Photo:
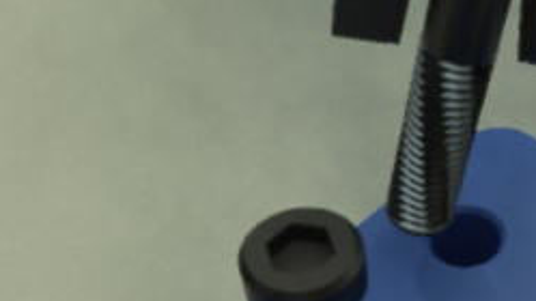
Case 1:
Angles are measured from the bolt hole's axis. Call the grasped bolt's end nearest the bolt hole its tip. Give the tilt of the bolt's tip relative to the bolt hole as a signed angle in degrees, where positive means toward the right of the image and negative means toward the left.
-12.1°
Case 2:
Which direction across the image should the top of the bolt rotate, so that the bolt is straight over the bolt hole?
Left
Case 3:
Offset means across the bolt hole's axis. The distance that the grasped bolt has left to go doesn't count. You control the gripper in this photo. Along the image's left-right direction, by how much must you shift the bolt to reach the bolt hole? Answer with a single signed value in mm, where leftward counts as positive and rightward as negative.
-5.2 mm
